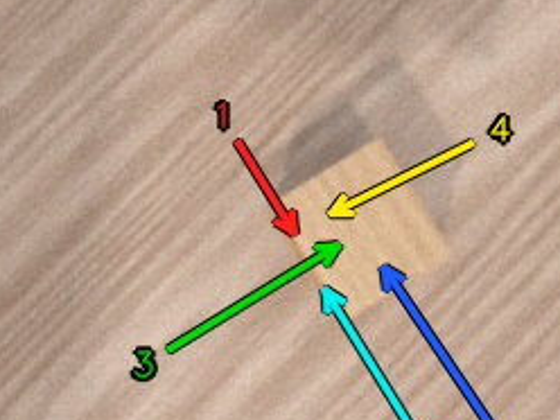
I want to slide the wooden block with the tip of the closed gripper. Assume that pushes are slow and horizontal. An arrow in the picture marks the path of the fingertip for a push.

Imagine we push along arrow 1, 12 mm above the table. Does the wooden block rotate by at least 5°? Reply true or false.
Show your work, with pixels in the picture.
The push goes from (238, 142) to (293, 232).
In the picture, it goes mostly down.
The center of mass is at (357, 234).
The push's line passes left of the center of mass.
Pushing down, left of the center of mass, turns it counterclockwise.
Answer: true
